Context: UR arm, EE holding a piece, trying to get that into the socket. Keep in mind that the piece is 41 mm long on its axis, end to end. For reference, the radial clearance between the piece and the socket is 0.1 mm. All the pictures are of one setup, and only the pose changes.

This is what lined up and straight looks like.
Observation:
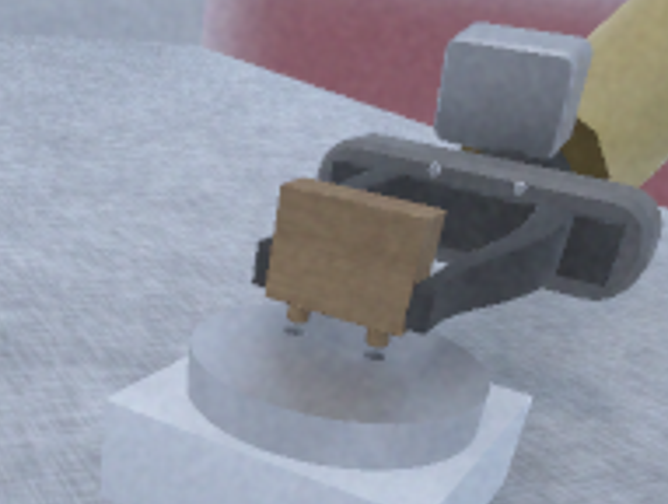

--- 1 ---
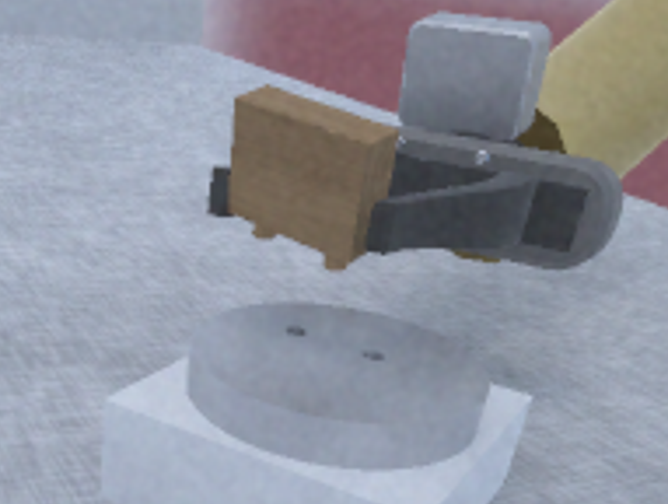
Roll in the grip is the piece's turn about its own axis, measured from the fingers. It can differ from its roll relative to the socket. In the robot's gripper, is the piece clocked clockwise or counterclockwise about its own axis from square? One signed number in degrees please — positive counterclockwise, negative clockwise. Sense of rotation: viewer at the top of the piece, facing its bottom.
-9
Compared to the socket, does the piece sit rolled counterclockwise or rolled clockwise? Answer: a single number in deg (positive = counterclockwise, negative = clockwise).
-9
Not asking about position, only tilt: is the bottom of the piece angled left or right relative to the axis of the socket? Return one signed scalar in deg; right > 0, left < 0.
2
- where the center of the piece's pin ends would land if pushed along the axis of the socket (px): (286, 328)

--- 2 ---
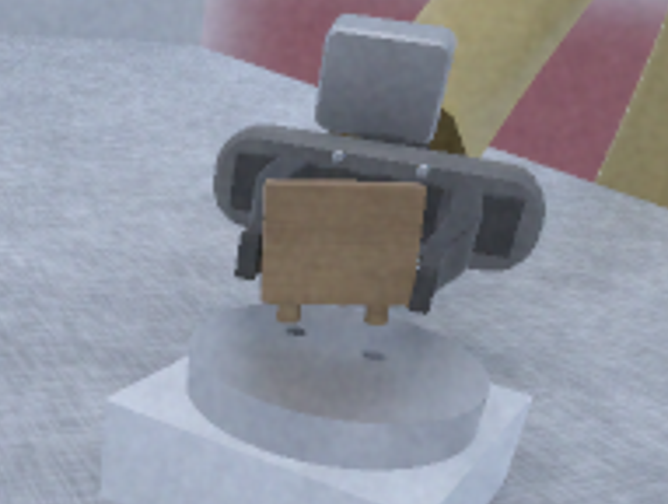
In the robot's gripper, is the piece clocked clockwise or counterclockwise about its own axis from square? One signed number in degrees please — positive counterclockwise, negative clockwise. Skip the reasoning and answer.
12
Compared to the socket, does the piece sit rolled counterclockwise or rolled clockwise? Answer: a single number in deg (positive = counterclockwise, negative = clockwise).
30
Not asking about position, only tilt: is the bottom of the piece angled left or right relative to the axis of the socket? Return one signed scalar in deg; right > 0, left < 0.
6
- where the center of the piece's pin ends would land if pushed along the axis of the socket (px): (328, 340)

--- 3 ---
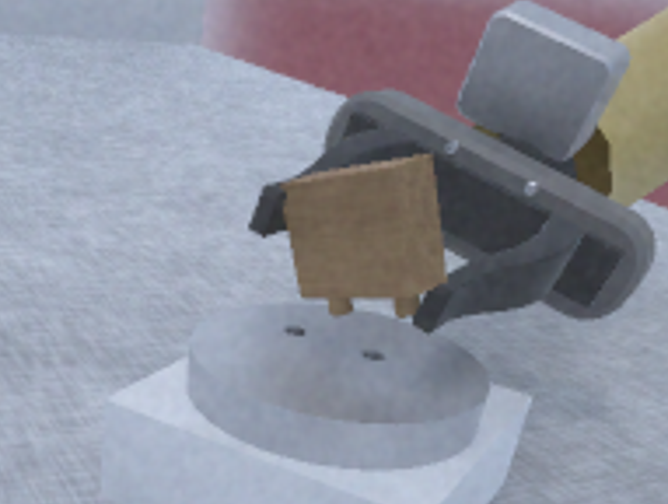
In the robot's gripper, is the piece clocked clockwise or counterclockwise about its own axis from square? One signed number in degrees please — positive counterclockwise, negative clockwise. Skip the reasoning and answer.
-19
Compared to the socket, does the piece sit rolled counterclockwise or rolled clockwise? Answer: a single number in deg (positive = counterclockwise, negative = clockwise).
-21
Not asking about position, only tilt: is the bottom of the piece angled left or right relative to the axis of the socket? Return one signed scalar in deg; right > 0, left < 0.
21
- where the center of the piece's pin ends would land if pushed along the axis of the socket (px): (364, 358)

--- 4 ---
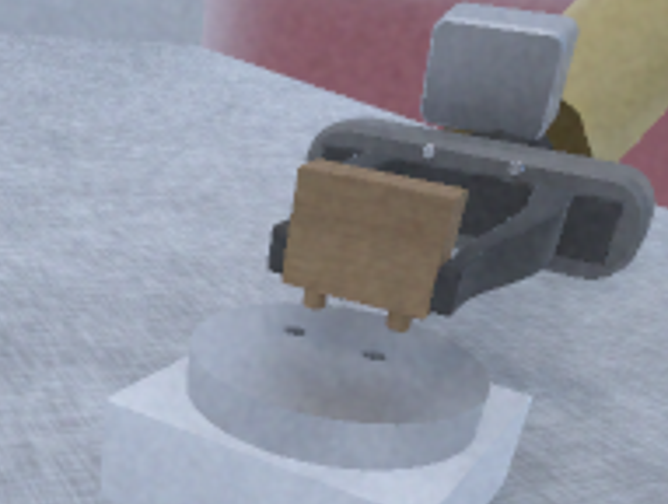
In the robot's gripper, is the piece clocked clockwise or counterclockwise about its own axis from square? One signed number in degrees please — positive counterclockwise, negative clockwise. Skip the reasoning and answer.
0
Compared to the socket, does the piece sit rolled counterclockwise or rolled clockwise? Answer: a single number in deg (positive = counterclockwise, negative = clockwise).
4
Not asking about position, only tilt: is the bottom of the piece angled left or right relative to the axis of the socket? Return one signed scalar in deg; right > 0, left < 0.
0
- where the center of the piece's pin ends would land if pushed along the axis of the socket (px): (348, 347)

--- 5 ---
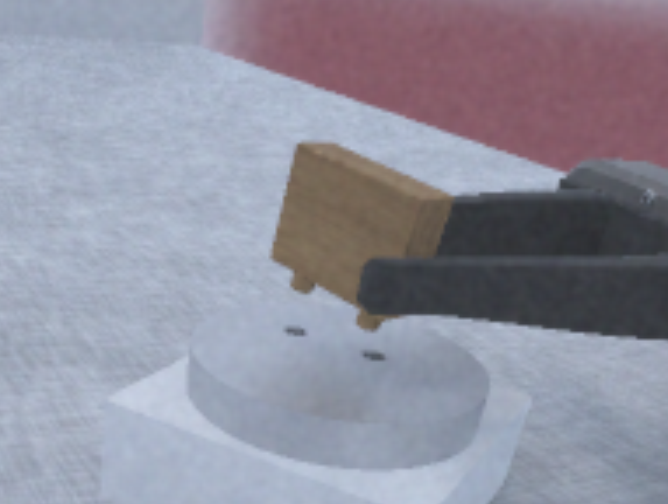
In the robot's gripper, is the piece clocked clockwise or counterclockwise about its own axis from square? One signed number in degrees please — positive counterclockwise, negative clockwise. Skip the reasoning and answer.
26
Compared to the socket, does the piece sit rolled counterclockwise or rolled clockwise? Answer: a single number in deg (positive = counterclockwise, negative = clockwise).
-16
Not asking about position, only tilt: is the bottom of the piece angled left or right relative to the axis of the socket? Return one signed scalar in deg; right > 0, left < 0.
-5
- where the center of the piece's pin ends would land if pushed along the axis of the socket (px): (325, 348)

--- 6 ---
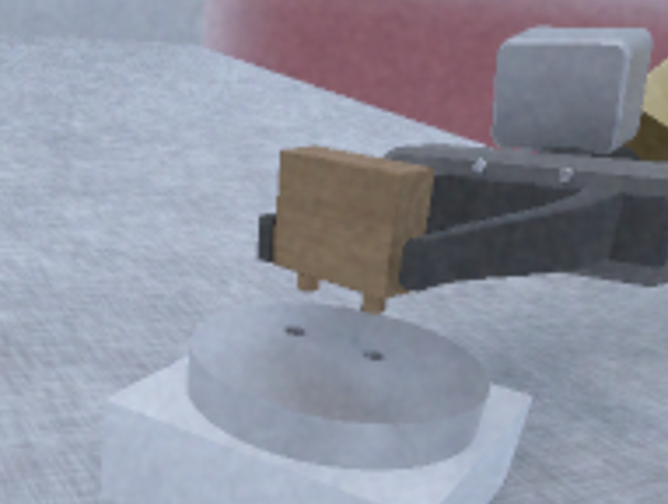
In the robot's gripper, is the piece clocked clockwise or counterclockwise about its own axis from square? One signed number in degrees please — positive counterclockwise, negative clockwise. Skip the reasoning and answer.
-8
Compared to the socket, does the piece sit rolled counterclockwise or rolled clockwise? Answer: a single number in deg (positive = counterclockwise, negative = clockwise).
-18
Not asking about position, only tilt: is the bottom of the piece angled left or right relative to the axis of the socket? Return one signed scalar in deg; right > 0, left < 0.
5
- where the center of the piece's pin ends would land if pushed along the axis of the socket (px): (331, 339)

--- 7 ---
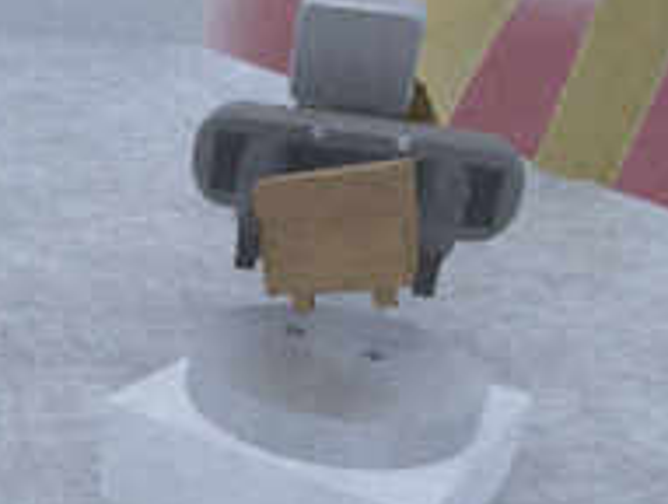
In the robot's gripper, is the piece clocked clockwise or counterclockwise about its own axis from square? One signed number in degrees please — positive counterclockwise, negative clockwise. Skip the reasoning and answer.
-21
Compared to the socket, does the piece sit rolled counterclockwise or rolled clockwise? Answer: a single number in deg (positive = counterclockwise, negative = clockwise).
2
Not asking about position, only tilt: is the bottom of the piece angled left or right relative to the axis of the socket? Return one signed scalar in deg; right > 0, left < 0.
17
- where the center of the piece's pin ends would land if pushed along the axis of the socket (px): (338, 337)
